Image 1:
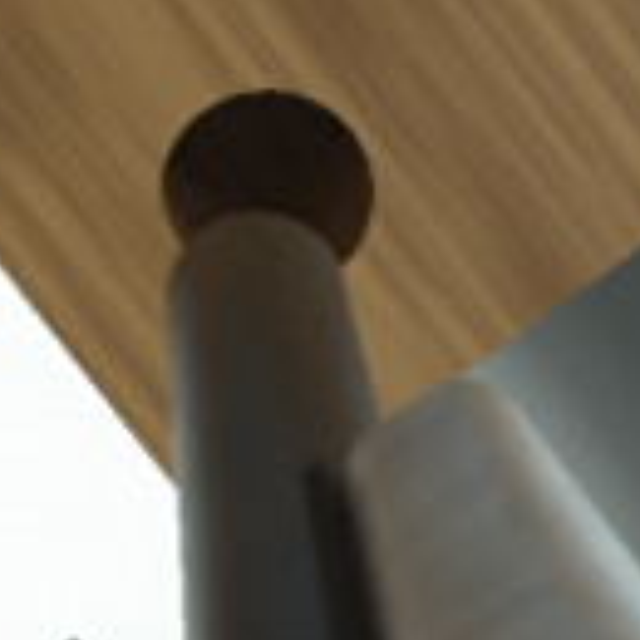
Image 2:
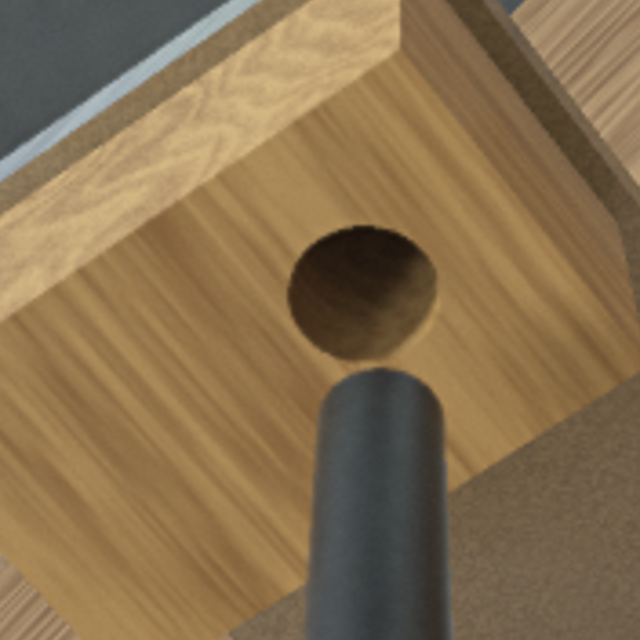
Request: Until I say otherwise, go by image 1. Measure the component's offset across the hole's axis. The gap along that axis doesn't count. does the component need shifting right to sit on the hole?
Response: yes
